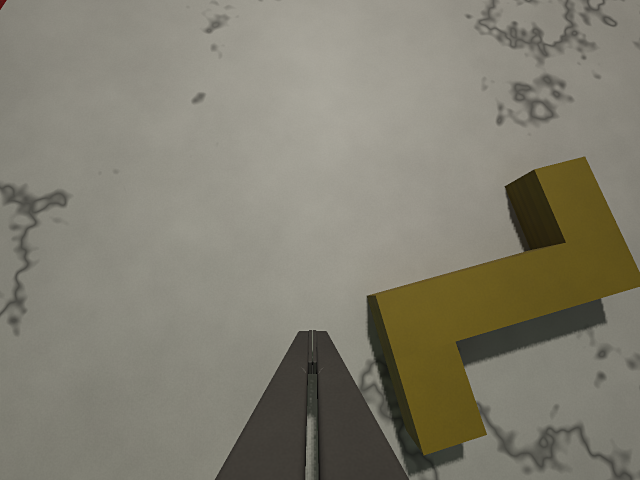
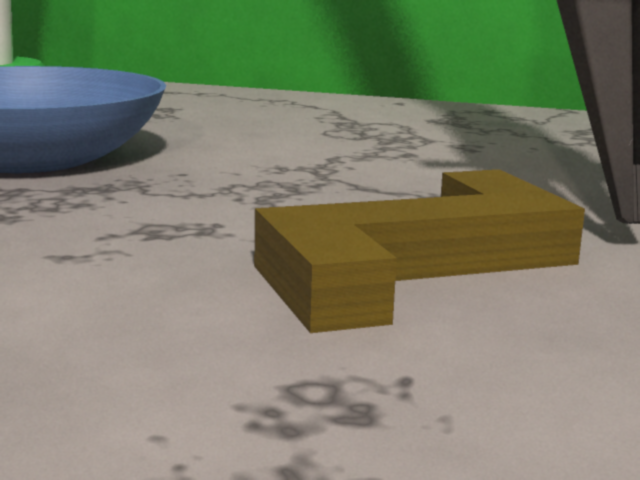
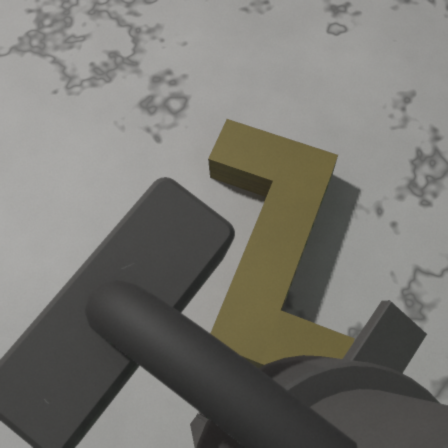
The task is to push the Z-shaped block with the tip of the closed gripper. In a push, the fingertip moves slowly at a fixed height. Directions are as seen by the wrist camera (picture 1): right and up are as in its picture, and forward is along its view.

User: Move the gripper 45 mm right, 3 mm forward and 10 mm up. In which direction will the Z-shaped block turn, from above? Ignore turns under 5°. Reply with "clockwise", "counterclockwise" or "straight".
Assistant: straight

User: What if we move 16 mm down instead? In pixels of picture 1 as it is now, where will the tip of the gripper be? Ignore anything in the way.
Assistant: (312, 369)

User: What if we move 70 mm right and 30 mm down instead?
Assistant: (461, 398)

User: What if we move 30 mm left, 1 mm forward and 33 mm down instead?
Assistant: (249, 403)

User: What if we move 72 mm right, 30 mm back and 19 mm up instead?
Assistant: (509, 310)
